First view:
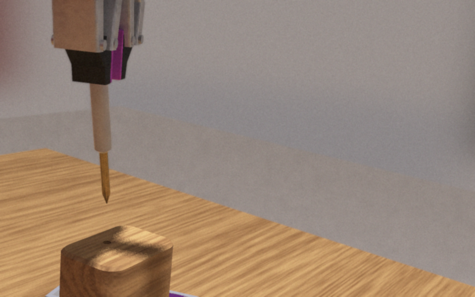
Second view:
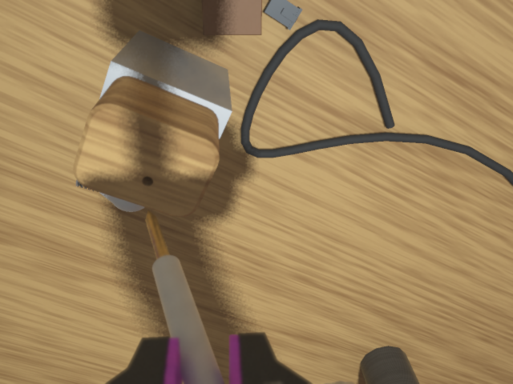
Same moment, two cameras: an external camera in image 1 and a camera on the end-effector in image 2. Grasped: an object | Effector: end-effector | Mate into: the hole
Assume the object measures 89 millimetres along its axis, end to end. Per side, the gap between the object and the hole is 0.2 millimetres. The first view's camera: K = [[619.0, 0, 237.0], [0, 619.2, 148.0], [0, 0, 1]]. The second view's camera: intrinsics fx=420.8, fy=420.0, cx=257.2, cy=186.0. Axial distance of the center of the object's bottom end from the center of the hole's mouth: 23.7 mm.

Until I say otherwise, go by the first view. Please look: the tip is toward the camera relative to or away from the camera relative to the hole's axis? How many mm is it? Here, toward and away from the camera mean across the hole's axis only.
toward, 3.5 mm

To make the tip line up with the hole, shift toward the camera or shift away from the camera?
away

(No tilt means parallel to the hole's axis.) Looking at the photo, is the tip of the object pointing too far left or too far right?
It's pointing too far right.

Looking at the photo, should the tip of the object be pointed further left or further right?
It should be pointed further left.

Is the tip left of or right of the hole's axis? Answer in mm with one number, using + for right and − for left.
-1.1

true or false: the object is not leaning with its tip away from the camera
false

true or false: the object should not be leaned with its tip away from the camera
true

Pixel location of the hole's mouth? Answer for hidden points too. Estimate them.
(106, 242)

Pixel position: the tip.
(106, 203)

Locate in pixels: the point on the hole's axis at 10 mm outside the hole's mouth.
(107, 225)

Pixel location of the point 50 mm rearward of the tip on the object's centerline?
(101, 119)

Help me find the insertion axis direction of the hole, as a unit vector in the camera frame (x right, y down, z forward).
[-0.10, 0.97, 0.23]

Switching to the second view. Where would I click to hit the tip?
(148, 210)

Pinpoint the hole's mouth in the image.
(147, 181)

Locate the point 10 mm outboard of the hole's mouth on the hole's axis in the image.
(144, 193)

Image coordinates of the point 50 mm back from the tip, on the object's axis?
(177, 300)

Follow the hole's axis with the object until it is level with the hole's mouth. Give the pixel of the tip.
(156, 181)

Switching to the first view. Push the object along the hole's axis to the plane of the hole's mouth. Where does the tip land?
(104, 244)
